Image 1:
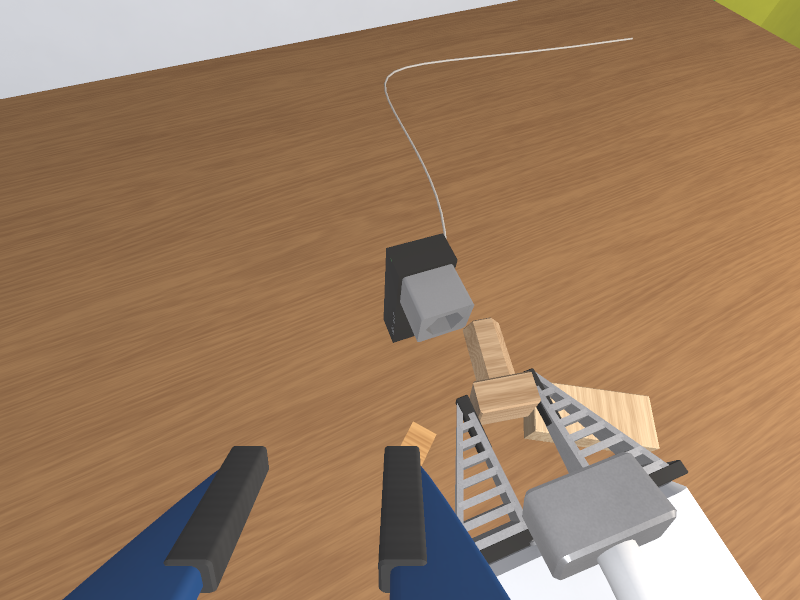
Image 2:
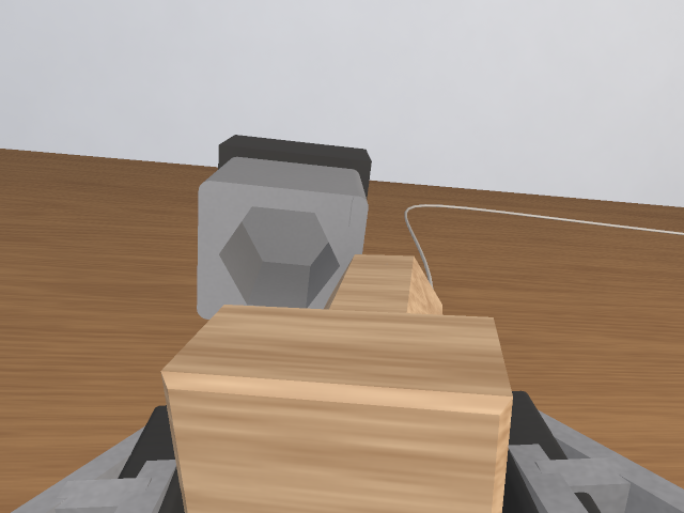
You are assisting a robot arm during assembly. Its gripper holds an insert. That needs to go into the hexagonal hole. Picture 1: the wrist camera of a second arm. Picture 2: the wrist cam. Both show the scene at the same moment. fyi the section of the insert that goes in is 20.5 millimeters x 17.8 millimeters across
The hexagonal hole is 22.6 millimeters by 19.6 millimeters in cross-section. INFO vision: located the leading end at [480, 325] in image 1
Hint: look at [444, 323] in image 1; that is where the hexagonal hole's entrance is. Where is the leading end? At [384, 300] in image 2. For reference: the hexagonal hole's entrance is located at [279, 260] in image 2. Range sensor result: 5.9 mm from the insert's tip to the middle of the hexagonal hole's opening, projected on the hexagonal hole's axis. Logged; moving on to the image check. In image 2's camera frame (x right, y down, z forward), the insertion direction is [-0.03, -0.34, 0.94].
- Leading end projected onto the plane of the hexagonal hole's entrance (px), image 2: [381, 287]
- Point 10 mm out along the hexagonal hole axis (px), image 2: [274, 281]

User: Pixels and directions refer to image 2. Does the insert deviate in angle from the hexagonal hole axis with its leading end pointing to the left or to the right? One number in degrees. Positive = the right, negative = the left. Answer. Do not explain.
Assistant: 11
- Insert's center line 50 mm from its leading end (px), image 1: [506, 414]

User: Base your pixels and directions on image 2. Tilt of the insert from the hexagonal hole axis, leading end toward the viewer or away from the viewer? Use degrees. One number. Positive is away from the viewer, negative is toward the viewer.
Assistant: 1

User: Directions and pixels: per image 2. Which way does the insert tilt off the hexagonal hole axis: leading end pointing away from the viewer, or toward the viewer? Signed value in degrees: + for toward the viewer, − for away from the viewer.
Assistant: -1
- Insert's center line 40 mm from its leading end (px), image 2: [348, 452]
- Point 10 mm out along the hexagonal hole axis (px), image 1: [452, 339]

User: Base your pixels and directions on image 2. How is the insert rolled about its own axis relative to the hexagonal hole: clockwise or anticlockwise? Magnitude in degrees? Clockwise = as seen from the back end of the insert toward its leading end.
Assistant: Anticlockwise, 8°

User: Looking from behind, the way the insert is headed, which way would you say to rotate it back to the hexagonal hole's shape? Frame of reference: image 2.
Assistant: Clockwise.
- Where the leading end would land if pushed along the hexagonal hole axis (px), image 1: [475, 316]

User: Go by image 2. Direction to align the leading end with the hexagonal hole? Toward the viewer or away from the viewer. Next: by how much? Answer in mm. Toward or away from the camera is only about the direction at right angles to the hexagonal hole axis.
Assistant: Toward, 5.6 mm

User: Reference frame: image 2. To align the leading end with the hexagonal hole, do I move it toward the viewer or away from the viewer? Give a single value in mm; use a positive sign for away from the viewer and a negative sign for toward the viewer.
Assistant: -5.6

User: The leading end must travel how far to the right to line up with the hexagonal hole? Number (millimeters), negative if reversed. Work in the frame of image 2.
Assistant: -19.2

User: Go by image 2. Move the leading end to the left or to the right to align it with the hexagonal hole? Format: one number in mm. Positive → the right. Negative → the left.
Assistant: -19.2

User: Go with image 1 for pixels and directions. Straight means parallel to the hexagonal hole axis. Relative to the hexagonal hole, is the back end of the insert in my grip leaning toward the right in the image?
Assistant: No

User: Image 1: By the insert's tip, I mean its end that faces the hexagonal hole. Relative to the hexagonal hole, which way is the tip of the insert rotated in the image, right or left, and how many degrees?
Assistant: Right, 11 degrees
